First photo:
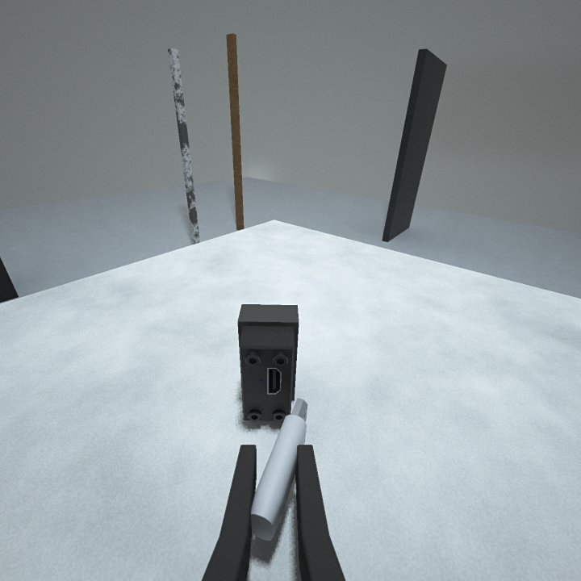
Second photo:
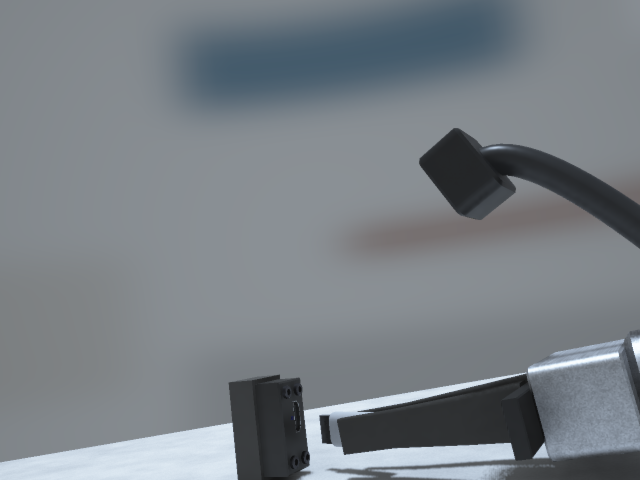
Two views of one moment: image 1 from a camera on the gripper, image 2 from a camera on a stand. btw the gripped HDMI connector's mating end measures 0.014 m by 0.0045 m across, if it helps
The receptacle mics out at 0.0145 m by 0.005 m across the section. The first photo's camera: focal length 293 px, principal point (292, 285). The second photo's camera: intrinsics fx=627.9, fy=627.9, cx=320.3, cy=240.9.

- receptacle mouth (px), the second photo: (297, 416)
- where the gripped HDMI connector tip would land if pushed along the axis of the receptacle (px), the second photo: (310, 429)
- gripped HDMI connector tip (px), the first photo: (301, 410)
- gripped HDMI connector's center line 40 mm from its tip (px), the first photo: (264, 516)
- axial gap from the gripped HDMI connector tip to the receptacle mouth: 8 mm
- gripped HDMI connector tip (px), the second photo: (323, 428)
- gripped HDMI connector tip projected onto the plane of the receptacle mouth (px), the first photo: (301, 395)
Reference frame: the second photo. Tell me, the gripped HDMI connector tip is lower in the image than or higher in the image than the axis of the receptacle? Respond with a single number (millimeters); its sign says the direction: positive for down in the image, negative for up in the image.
7
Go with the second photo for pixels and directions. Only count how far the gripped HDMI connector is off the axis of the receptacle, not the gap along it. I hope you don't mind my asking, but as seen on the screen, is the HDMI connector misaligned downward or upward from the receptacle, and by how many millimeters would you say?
Downward, 7 mm
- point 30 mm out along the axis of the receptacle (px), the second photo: (350, 413)
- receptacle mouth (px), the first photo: (274, 381)
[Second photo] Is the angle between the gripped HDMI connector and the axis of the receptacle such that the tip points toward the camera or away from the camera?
away
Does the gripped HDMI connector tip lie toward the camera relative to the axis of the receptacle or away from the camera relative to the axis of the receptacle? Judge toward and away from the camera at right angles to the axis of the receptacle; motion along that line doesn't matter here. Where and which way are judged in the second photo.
away
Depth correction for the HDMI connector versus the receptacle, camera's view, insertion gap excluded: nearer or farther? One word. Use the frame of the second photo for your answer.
nearer
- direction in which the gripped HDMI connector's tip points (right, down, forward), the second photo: [-0.67, 0.18, 0.72]
